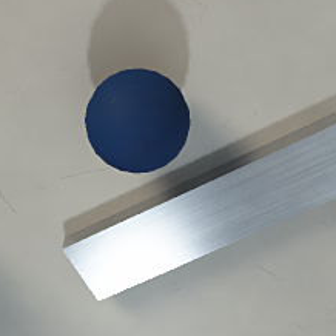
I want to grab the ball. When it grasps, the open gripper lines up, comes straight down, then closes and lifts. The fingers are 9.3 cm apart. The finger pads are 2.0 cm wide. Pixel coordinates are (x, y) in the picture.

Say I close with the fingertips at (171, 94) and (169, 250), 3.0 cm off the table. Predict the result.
A finger hits the ball on the way in.
